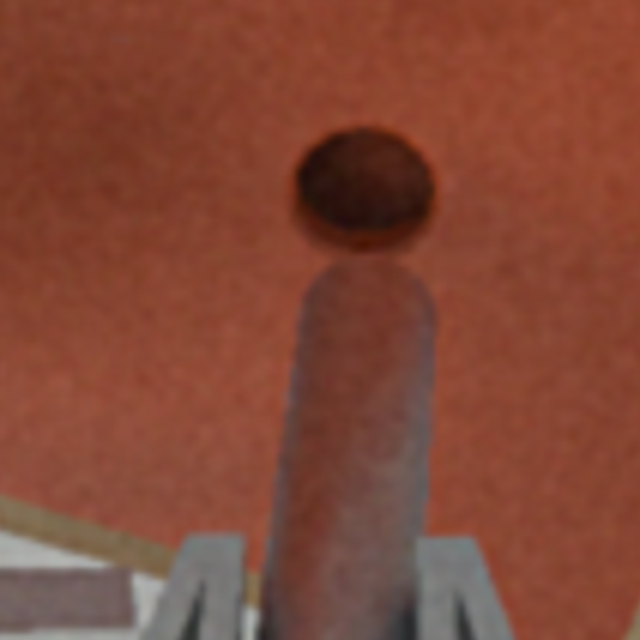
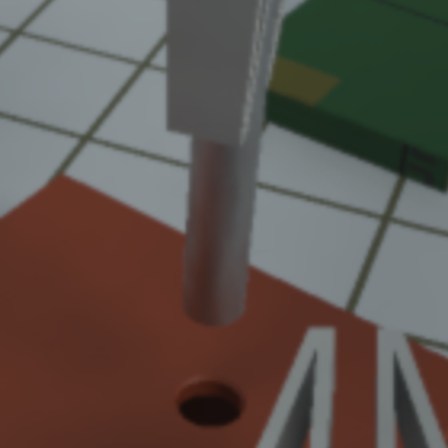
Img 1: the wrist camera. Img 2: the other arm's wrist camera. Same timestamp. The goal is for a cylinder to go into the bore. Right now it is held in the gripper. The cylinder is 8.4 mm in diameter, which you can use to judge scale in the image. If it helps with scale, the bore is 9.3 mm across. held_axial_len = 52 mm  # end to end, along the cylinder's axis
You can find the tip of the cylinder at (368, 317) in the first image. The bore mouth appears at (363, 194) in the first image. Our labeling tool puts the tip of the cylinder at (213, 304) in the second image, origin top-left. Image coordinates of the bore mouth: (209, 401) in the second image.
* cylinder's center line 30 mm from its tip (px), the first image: (340, 598)
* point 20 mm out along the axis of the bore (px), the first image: (362, 344)
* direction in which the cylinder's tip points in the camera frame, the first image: [0.06, -0.38, 0.92]
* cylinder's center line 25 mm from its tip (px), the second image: (224, 156)
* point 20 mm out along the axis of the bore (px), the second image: (219, 296)
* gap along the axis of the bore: 18.0 mm
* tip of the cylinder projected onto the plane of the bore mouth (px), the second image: (205, 398)
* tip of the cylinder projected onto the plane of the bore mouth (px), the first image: (369, 184)

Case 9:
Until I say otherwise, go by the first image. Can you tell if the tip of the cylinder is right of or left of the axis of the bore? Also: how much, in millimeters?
right, 0.3 mm

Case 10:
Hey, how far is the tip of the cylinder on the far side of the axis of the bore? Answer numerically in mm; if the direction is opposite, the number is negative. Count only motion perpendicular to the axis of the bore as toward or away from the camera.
-0.8

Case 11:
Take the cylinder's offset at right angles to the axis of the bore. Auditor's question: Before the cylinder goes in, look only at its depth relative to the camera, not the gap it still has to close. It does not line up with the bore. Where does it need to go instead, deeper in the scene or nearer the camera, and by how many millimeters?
Deeper in the scene, 0.8 mm

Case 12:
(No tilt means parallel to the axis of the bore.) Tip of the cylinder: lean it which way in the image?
Left

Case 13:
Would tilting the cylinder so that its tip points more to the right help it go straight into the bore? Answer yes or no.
no

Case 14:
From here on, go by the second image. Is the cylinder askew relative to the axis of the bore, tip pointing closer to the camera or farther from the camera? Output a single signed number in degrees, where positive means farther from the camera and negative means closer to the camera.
2.5

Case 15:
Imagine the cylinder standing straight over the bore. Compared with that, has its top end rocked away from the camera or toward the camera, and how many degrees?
Toward the camera, 2.5 degrees.
